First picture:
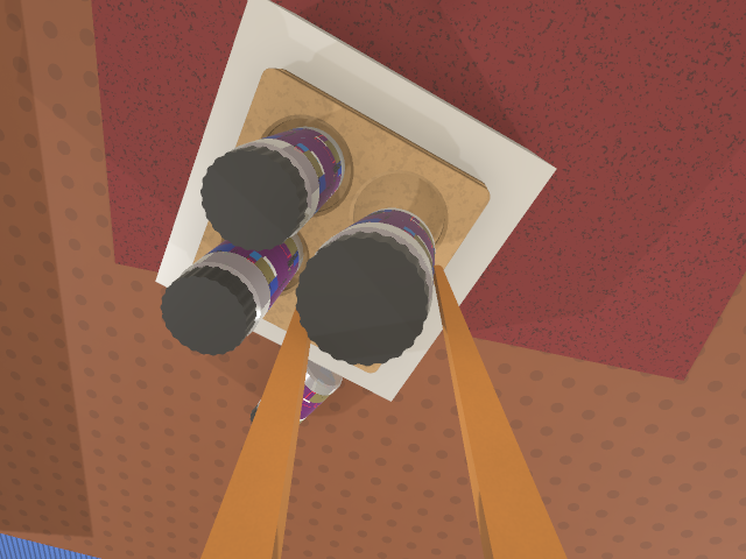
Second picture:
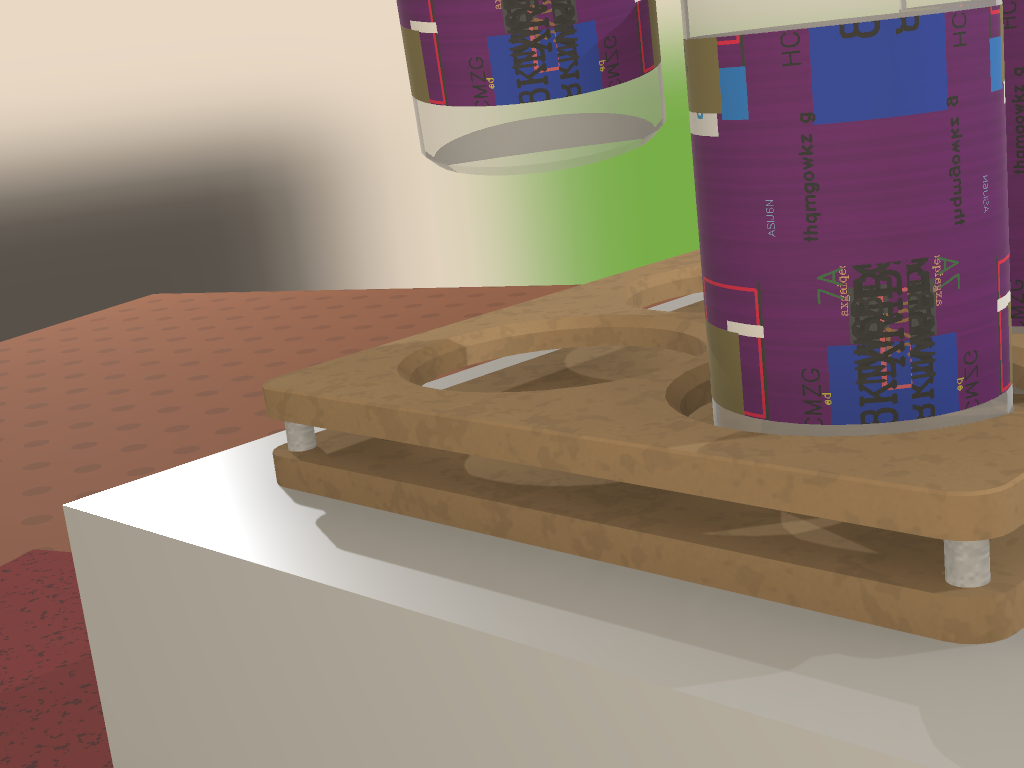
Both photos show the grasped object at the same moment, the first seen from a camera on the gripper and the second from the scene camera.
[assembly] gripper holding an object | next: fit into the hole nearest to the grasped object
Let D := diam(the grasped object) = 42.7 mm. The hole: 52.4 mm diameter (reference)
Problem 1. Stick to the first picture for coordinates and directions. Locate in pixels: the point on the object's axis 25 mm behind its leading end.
(386, 260)
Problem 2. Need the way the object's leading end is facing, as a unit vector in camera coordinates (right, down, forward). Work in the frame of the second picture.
[0.14, 0.91, 0.40]
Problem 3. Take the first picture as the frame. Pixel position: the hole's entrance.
(397, 220)
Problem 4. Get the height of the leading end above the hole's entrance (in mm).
36
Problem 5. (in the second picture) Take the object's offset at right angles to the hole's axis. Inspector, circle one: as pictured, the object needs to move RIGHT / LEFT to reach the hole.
Left
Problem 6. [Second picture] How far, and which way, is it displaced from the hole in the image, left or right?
2 mm right
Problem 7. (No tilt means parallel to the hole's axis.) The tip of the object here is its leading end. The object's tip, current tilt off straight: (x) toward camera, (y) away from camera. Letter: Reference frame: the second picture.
y
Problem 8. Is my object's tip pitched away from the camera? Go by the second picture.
Yes.
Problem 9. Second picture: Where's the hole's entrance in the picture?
(556, 349)
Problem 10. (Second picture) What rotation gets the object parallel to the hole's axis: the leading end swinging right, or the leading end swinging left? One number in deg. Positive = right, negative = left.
-1
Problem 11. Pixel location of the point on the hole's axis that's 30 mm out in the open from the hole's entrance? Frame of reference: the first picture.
(393, 236)
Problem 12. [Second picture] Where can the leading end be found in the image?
(544, 142)
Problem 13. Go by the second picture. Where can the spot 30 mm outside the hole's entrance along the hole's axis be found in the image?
(538, 179)
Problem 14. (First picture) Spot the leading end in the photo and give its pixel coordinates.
(392, 250)
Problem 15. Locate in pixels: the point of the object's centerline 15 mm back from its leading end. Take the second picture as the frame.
(533, 55)
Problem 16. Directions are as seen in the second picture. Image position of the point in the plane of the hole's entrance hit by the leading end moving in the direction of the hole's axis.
(564, 342)
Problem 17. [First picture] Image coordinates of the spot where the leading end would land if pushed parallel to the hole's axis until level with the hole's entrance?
(397, 229)
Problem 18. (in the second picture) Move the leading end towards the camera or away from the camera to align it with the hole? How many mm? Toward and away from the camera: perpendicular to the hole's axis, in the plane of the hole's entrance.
5 mm towards
